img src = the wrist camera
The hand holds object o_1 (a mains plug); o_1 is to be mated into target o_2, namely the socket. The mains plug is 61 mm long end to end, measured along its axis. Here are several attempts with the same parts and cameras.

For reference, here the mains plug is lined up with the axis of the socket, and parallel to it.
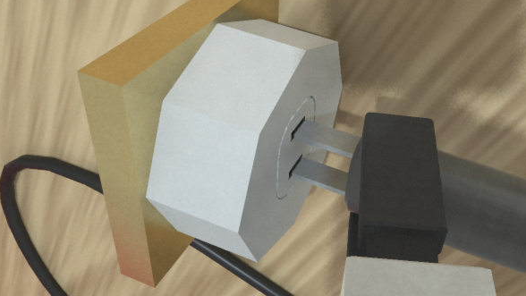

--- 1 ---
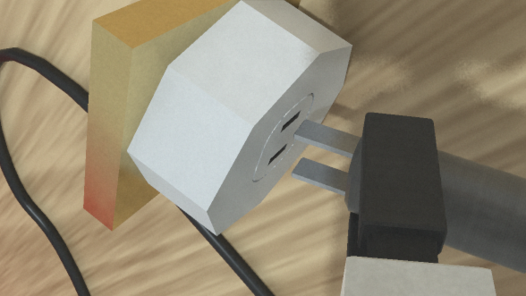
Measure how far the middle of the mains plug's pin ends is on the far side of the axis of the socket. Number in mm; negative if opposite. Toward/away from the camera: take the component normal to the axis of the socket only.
0.1
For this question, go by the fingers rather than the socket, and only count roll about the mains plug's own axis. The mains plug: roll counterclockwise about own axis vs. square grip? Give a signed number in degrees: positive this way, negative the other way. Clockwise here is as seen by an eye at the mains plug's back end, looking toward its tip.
0
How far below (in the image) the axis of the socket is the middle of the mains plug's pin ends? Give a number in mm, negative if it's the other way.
0.1
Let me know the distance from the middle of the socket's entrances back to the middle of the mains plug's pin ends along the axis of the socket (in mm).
4.2

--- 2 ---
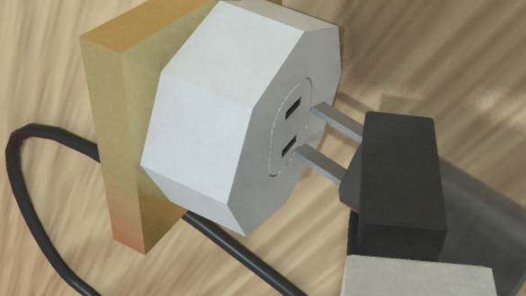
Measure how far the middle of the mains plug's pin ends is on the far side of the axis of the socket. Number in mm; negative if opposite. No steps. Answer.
-0.6
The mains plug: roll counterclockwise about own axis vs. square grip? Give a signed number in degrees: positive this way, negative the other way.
-20
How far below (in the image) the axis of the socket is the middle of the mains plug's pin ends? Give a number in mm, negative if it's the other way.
-1.5
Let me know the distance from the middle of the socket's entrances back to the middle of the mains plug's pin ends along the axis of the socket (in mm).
3.9

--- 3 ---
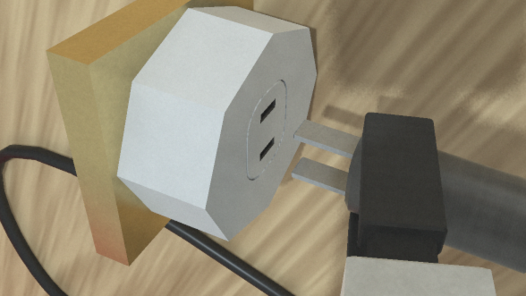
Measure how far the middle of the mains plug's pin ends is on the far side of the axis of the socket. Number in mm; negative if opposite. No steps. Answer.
-1.5
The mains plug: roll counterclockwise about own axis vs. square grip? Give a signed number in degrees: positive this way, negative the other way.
1
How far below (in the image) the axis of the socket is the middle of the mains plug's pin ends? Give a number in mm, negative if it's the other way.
1.8
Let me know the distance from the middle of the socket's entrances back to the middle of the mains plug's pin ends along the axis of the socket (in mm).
9.5

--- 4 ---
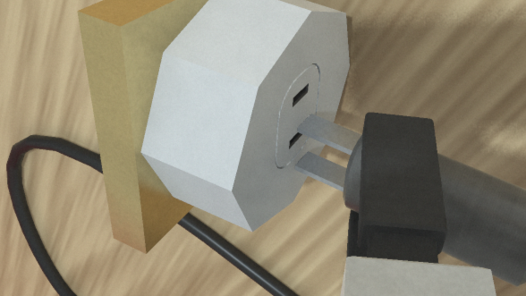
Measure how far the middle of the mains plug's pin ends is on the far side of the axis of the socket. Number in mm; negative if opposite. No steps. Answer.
6.6
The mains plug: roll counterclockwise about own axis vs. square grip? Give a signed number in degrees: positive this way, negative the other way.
0
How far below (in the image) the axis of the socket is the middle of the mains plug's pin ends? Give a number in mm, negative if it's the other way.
5.4
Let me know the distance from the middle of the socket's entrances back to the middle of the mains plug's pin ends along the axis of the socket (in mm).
0.9

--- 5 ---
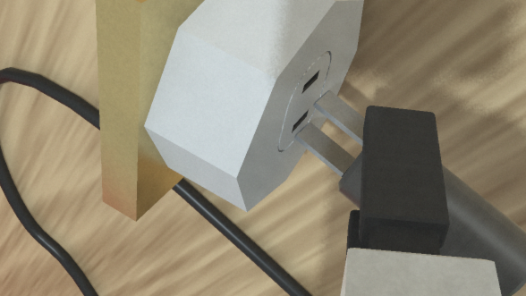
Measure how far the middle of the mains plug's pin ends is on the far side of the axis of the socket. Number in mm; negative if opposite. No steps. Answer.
3.6
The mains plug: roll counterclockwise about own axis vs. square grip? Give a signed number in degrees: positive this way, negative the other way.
-2
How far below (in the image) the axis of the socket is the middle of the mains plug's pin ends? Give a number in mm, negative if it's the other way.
1.9
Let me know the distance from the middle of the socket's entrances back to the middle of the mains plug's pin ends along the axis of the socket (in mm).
1.7

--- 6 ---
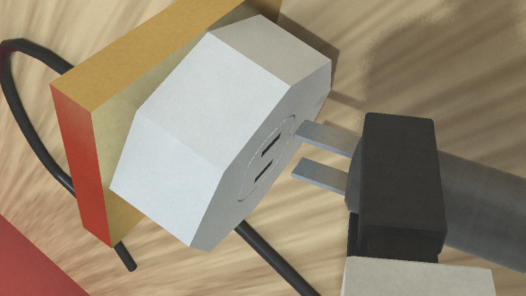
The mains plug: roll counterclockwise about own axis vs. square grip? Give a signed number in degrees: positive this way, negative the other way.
0
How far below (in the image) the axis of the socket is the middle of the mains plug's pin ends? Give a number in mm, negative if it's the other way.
-6.2
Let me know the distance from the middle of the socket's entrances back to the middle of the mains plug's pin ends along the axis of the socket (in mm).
5.1

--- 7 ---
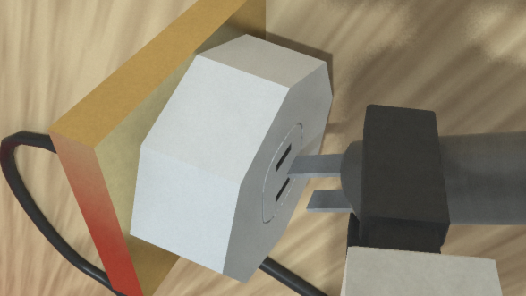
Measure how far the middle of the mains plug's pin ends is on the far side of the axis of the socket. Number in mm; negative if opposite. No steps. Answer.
7.6
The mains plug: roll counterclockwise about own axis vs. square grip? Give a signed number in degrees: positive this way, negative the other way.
6
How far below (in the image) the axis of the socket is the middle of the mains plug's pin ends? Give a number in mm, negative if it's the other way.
1.0
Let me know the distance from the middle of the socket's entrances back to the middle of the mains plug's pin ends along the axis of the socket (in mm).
3.4
